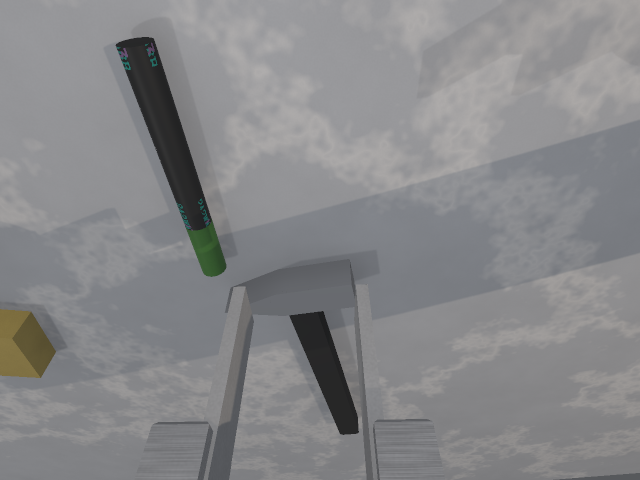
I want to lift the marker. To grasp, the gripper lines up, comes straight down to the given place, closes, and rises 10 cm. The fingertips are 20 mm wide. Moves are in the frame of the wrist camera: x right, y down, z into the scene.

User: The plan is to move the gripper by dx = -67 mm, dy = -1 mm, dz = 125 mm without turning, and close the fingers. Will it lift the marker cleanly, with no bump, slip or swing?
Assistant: Yes

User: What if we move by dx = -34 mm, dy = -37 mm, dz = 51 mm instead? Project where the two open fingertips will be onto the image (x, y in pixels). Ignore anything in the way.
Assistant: [199, 211] and [275, 209]

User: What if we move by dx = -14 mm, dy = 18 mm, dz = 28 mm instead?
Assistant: [230, 335] and [317, 334]
